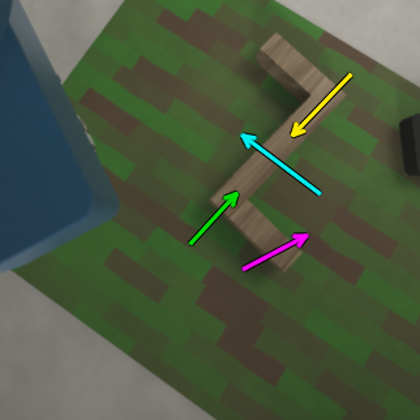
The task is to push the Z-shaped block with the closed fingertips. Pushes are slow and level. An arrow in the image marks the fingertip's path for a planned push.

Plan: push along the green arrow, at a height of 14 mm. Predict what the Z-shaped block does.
It slides along with almost no turn.
